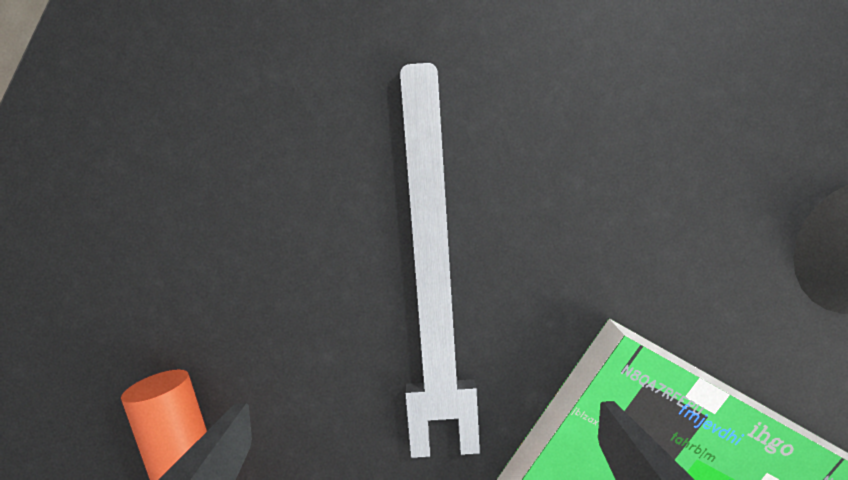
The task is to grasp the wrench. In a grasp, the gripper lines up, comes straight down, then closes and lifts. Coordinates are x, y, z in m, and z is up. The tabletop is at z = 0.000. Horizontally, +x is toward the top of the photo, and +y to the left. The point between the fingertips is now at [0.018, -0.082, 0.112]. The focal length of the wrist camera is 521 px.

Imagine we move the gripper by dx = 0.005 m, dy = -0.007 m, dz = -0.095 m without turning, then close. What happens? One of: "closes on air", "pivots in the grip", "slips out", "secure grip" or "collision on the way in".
closes on air
